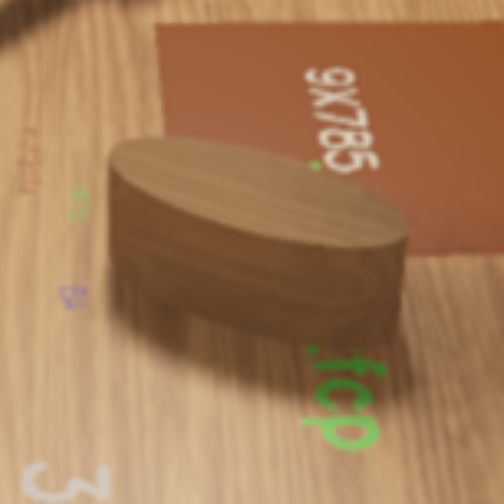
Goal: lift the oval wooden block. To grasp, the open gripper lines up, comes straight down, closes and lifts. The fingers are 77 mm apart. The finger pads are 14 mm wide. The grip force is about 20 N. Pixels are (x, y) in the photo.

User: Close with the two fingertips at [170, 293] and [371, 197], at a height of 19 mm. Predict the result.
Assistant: It's held firmly, and lifts cleanly.
